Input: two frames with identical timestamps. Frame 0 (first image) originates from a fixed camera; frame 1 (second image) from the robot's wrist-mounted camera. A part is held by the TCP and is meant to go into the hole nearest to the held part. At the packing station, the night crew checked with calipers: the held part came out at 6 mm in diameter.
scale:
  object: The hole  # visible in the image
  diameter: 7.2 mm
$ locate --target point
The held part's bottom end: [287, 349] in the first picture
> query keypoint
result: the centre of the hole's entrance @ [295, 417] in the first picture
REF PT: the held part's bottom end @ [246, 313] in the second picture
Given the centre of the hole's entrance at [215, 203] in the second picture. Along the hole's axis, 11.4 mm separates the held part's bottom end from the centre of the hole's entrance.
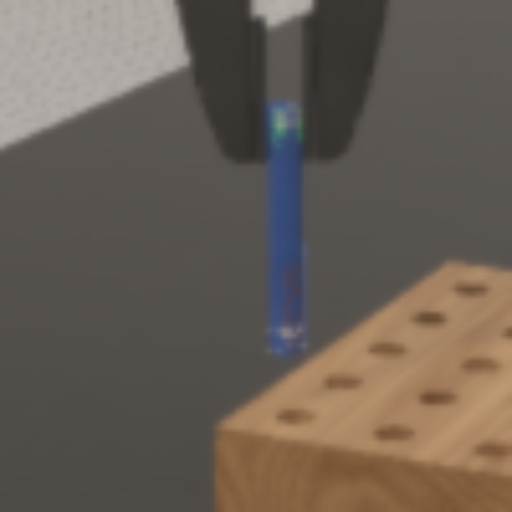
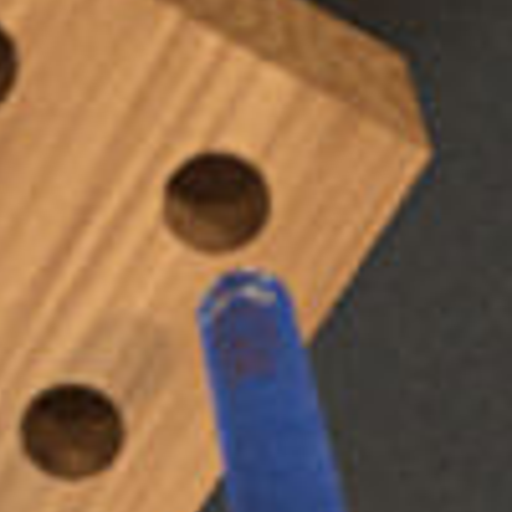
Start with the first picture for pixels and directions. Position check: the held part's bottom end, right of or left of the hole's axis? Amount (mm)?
1.9 mm left
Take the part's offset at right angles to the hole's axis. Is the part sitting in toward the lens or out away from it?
out
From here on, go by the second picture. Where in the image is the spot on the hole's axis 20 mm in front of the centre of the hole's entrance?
[223, 314]
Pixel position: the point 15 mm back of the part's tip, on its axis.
[266, 409]
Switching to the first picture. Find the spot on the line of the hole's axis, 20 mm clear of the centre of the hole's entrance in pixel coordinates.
[299, 308]
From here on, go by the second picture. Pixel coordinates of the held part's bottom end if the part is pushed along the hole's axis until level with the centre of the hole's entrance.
[240, 250]
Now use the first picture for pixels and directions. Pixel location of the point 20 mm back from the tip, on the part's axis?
[285, 241]
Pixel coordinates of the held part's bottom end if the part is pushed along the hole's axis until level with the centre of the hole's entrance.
[285, 410]
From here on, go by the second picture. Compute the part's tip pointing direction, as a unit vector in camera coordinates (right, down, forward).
[0.02, -0.37, 0.93]
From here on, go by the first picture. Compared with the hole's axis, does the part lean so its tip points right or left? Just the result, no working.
right
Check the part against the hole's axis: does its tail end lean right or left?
left
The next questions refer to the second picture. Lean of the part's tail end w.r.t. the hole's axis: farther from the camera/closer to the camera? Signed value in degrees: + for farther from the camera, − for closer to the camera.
1
